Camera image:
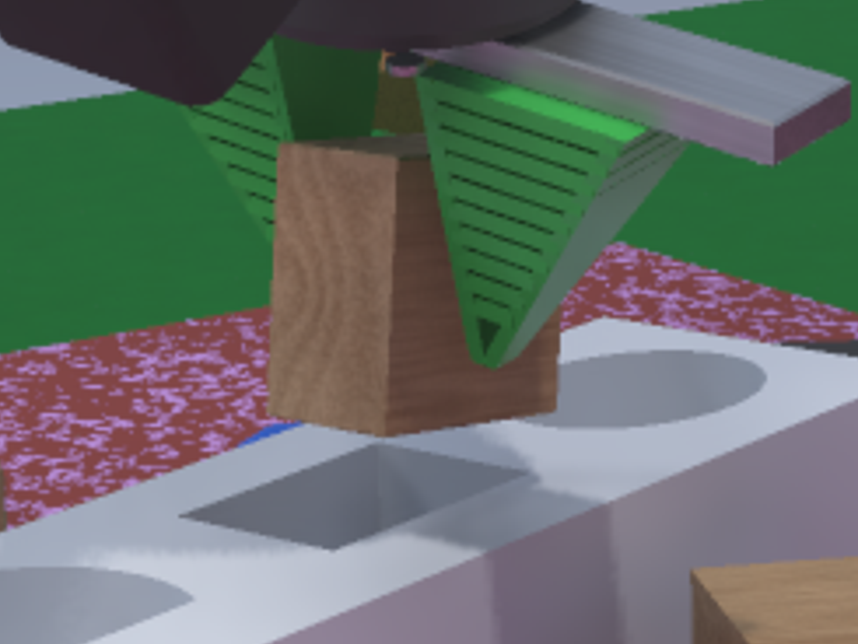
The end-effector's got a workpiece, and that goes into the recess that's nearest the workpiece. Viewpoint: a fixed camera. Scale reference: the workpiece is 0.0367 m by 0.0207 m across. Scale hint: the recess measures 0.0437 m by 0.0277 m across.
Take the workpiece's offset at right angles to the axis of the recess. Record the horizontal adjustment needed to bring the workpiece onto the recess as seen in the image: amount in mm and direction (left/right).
8 mm left
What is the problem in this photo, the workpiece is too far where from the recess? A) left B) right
B
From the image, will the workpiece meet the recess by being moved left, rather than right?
Yes
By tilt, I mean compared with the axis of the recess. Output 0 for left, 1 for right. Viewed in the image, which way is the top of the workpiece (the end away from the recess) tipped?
1
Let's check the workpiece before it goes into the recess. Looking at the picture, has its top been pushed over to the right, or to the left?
Right
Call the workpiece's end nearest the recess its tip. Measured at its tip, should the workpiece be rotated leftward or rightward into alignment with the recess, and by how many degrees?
Rightward, 4°
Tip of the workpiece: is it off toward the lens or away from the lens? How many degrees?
Toward the lens, 6°
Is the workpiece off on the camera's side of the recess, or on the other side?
the camera's side
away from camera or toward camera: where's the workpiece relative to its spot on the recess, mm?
toward camera, 8 mm
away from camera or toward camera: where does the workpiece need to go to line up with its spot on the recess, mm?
away from camera, 8 mm
